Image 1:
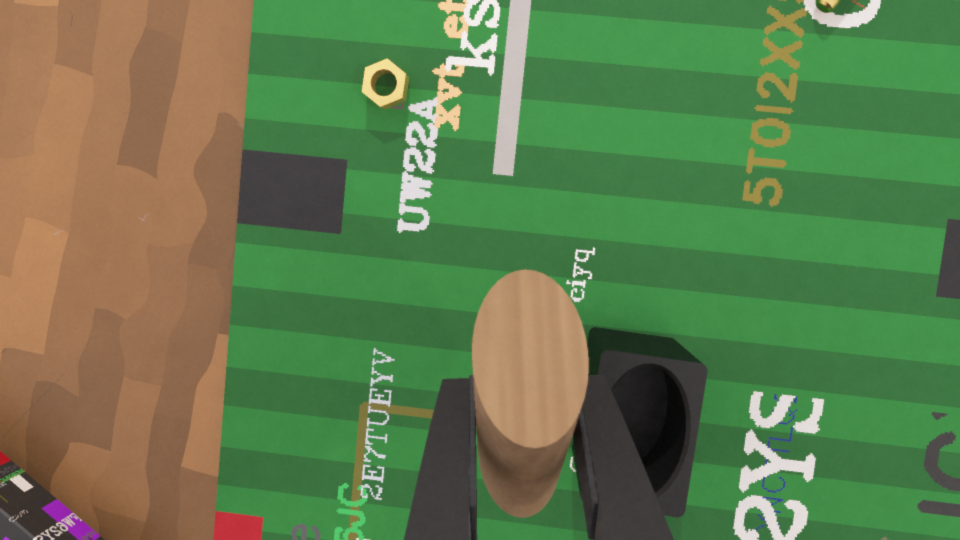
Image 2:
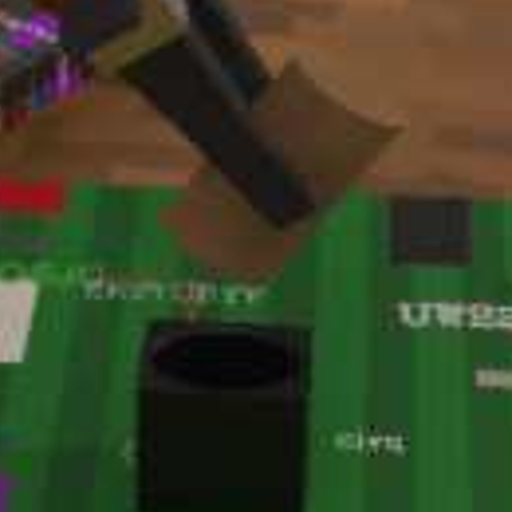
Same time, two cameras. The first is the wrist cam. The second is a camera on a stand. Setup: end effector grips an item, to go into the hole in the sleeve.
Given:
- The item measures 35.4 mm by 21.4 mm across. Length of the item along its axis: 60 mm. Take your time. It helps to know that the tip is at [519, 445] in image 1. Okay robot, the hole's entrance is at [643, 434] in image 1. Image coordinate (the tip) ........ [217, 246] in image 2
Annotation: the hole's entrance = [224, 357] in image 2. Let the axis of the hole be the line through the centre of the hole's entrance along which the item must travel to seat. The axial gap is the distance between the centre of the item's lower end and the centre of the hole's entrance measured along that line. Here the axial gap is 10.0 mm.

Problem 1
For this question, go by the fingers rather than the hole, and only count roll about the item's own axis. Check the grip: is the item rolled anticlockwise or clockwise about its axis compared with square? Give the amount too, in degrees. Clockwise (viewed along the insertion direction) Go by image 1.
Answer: 0°
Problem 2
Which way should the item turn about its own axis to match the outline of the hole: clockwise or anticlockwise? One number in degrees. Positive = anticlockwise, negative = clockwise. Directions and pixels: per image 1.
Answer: -10
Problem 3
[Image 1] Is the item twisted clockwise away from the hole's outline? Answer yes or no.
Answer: No
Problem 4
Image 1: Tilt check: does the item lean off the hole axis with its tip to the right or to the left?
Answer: Left
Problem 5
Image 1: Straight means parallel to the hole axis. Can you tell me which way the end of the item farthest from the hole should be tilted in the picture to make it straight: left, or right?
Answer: Left
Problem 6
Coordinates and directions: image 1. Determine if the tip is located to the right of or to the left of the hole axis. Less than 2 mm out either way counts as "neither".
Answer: Left
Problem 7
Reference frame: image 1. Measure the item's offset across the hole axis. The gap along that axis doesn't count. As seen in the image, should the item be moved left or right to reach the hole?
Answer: Right
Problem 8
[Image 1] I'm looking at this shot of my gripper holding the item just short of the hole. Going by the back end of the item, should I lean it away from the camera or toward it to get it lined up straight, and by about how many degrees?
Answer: Away from the camera, 33°
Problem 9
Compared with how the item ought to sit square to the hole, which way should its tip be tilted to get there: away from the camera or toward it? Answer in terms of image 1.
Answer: Toward it
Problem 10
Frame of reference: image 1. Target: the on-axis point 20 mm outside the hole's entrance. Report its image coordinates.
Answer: [656, 459]
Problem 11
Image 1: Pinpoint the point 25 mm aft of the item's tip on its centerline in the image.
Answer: [523, 414]
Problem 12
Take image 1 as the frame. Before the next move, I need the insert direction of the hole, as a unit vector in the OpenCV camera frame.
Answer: [0.07, -0.07, 0.99]
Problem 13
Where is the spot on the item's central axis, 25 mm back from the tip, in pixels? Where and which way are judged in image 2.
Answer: [272, 181]
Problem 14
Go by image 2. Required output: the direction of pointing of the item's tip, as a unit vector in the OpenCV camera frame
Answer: [-0.58, 0.74, 0.34]
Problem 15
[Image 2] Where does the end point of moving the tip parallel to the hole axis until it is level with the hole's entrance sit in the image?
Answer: [217, 277]
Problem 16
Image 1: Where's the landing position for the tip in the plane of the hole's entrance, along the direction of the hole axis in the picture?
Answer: [520, 434]
